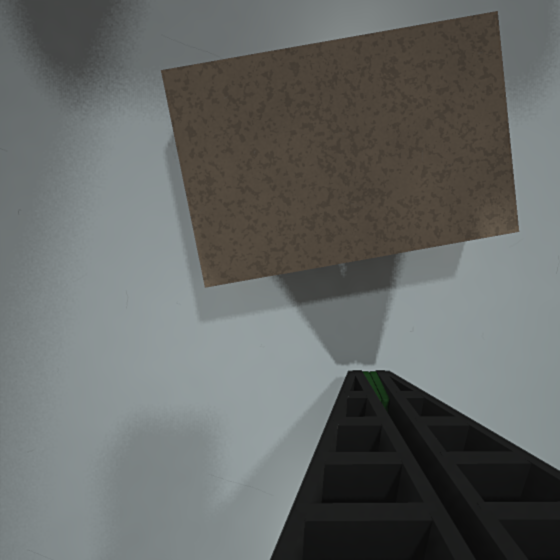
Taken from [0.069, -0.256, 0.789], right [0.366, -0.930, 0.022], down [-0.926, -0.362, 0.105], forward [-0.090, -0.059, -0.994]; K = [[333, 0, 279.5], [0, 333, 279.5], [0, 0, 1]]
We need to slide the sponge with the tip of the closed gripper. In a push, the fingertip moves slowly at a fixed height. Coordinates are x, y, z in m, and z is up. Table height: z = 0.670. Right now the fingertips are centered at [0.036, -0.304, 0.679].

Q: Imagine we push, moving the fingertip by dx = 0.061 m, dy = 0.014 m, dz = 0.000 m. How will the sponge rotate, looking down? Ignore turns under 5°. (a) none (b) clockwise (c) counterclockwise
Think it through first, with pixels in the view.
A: The push goes from [366, 385] to [400, 204].
In the view, it goes mostly up.
The center of mass is at [337, 164].
The push's line passes right of the center of mass.
Pushing up, right of the center of mass, turns it counterclockwise.
Answer: c
